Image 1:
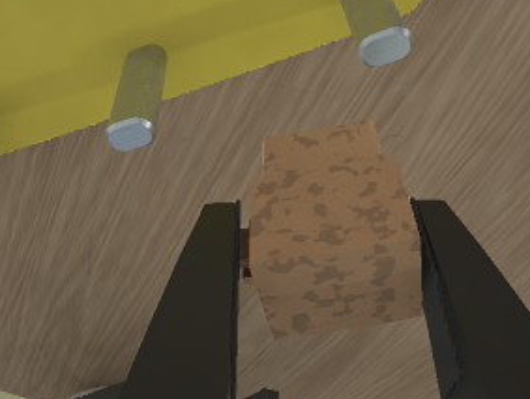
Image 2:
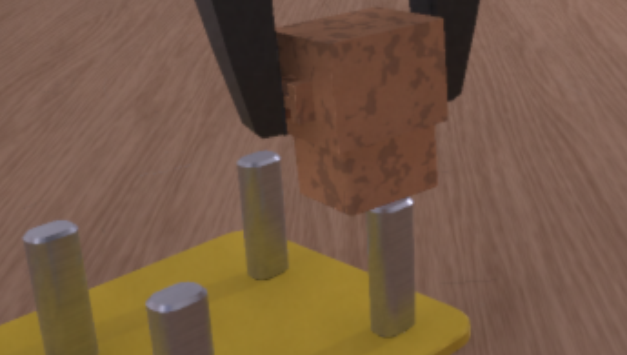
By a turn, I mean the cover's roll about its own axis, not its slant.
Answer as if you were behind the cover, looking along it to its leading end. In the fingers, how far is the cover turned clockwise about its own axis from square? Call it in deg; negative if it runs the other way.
-12
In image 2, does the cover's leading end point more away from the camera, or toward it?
Away
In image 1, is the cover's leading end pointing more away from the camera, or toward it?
Away
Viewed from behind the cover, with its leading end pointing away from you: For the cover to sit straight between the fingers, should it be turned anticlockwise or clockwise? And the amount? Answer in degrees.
12° clockwise
